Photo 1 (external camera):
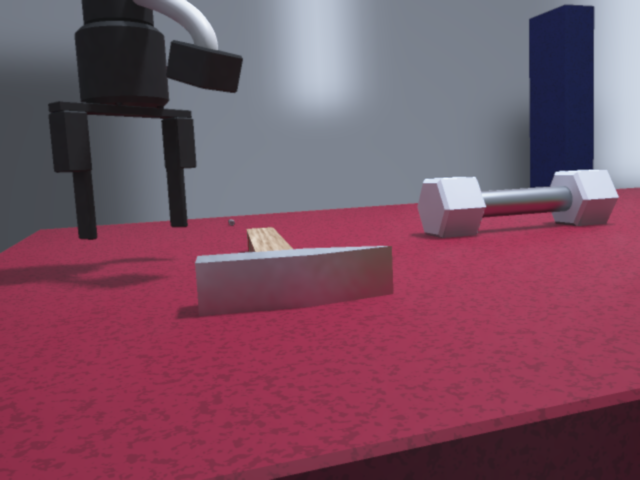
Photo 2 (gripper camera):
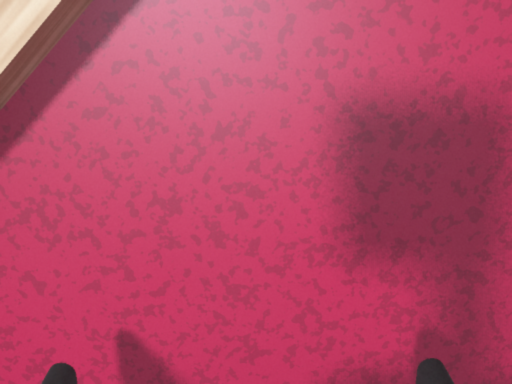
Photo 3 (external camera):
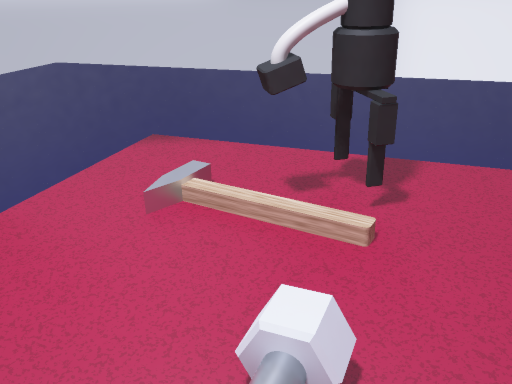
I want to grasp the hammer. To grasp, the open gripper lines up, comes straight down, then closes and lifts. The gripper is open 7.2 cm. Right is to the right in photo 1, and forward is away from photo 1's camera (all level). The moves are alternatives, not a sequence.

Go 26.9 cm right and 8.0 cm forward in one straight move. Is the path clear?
No

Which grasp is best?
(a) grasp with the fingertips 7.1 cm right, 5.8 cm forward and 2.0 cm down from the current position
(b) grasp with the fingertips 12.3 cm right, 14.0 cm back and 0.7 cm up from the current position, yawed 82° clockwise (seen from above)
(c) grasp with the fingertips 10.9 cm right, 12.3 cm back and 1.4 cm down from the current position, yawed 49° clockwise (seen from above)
(c)

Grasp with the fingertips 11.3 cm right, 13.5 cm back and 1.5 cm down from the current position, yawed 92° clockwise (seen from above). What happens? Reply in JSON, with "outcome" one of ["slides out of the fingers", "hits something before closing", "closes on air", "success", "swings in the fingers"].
{"outcome": "success"}

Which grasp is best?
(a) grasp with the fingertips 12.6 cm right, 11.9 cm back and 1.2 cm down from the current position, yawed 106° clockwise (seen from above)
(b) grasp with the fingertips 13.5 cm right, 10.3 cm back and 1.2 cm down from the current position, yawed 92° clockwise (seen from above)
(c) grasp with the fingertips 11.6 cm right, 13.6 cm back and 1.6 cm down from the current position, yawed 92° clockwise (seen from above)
(c)

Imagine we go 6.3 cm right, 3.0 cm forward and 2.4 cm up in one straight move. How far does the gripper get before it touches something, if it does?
All the way

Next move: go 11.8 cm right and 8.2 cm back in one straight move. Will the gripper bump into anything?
No

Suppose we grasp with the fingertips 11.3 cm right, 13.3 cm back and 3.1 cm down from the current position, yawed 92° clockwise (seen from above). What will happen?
A finger hits the table on the way in.
